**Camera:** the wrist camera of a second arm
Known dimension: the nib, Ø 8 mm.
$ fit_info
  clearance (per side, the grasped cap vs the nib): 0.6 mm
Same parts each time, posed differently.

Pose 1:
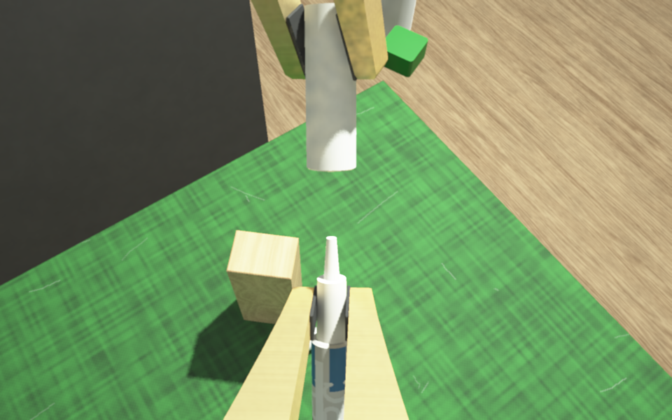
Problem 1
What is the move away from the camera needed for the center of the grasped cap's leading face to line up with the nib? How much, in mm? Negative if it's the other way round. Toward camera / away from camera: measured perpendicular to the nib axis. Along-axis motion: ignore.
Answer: 0.0
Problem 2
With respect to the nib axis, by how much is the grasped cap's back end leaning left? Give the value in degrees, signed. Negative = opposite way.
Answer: 0

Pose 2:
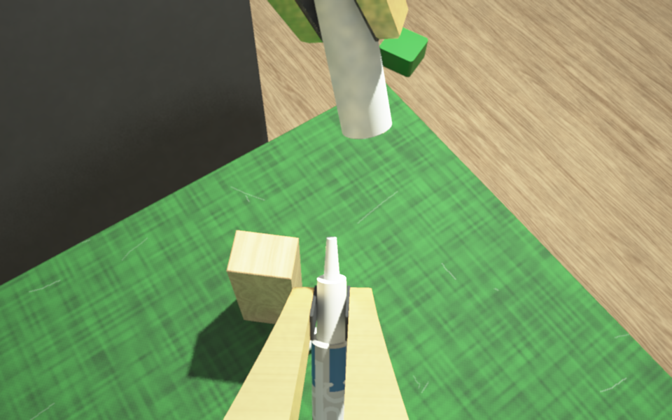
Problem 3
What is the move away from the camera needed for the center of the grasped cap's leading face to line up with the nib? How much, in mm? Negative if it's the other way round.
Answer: 0.3
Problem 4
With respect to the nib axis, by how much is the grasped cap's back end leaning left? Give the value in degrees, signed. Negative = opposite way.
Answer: 11

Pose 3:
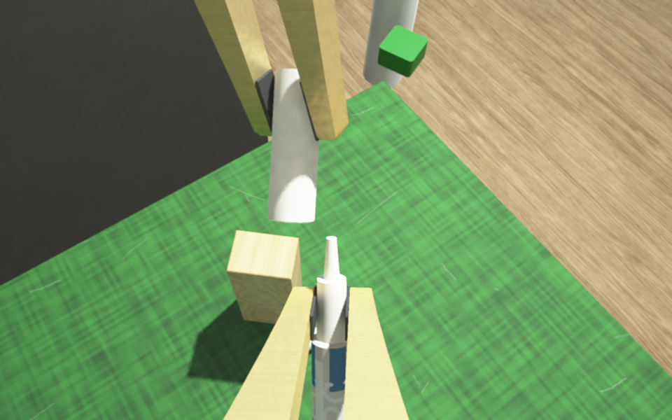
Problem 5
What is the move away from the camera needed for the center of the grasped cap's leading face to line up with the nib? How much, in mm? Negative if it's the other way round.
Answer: -4.8
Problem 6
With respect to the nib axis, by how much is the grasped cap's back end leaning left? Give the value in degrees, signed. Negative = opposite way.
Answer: -4

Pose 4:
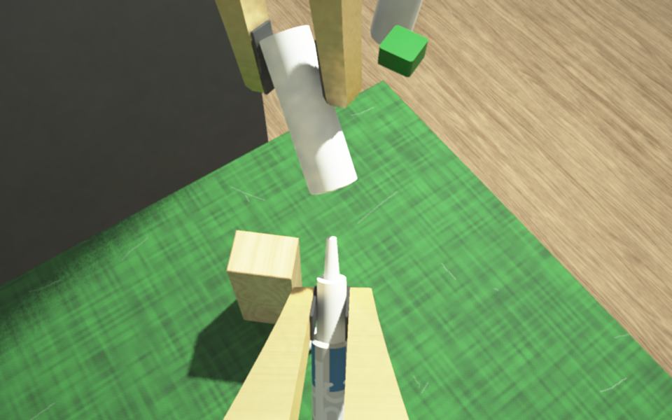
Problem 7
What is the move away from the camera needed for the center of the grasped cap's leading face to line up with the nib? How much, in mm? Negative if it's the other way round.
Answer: 1.6
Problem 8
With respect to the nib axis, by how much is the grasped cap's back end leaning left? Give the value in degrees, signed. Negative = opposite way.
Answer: 18

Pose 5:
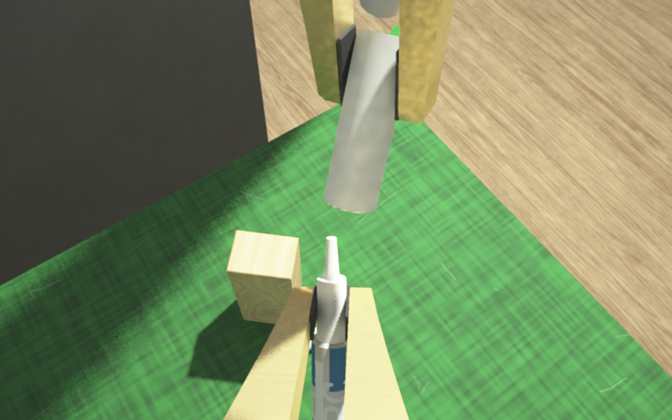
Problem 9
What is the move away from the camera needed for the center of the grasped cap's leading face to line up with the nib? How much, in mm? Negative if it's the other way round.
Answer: 12.2
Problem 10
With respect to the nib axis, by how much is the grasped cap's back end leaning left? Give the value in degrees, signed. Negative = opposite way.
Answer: -11

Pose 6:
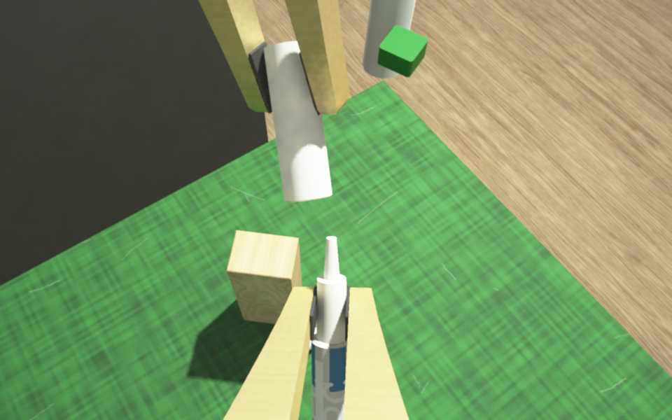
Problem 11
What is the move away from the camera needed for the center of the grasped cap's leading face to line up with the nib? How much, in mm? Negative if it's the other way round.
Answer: -2.0
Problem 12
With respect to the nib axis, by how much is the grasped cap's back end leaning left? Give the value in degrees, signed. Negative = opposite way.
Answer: 7

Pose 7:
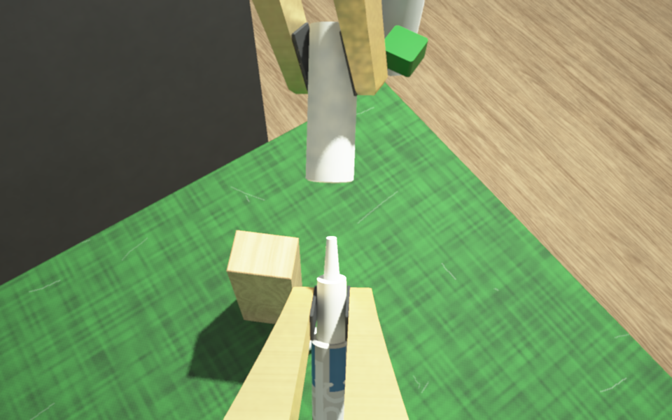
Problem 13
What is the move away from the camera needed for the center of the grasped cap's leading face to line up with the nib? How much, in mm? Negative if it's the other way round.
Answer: -3.4
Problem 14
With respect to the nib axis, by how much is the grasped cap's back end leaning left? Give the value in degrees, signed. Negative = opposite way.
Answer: -2

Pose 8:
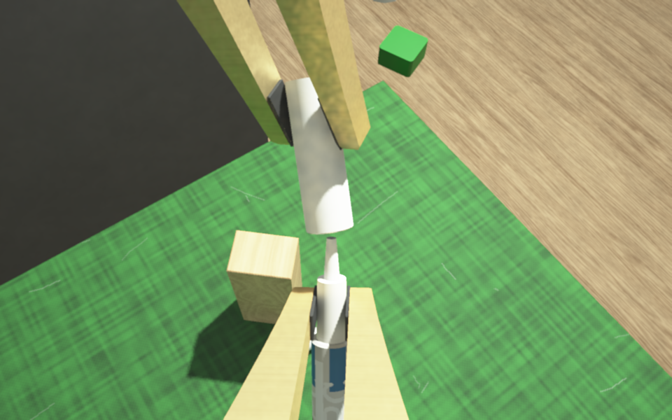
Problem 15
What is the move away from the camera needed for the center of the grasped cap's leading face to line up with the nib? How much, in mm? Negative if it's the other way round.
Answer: -1.6
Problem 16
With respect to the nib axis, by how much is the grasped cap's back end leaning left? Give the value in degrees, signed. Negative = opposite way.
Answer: 8
